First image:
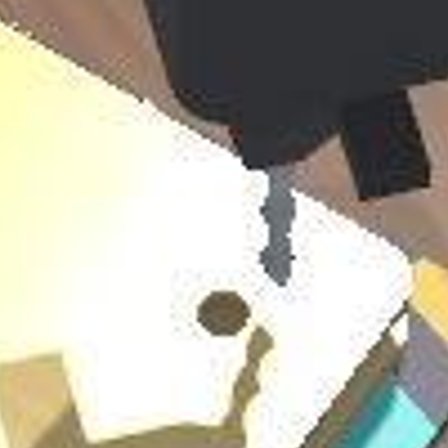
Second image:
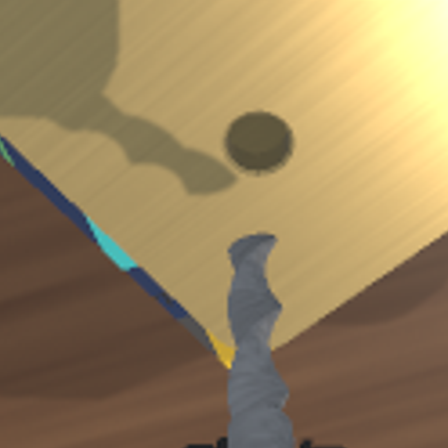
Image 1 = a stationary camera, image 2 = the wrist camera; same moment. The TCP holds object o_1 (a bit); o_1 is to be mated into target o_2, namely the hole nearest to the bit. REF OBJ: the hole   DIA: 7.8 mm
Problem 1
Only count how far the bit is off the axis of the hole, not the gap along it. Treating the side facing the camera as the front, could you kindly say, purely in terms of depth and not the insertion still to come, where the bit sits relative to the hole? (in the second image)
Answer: Behind it
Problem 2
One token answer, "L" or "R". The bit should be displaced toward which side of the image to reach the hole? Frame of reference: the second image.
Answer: R
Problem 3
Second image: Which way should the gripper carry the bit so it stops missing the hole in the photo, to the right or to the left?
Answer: It should carry it to the right.
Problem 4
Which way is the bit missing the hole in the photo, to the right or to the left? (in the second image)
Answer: It's missing it to the left.
